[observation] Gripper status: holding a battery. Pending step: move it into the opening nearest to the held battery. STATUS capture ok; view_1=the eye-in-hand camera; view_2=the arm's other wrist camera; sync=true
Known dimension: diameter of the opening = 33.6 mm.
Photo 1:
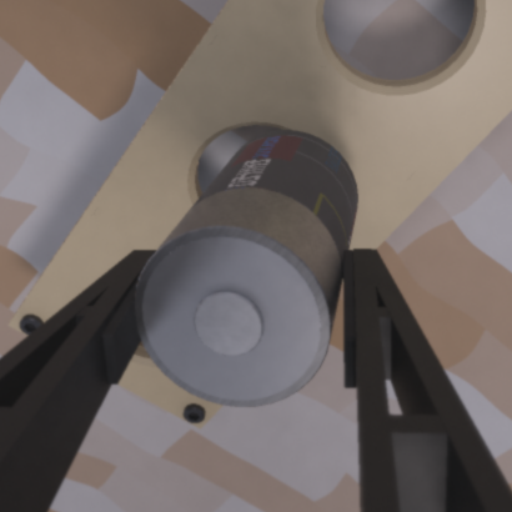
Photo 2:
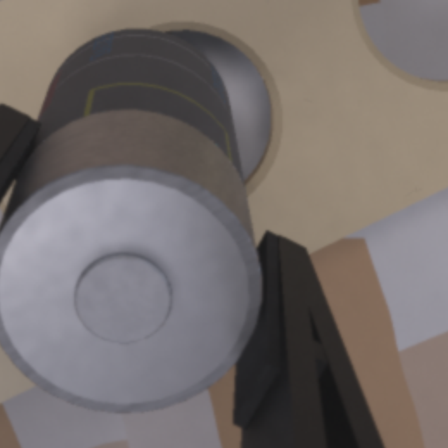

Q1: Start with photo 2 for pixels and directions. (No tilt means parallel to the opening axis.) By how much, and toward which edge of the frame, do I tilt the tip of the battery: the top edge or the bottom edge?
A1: 13° toward the bottom edge
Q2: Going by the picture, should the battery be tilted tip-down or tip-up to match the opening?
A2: tip-down
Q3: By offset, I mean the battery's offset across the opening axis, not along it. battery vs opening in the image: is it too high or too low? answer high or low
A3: high
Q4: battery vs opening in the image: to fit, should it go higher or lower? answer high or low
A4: low
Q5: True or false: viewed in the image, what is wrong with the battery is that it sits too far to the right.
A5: False
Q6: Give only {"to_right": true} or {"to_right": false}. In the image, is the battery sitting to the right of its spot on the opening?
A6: {"to_right": false}
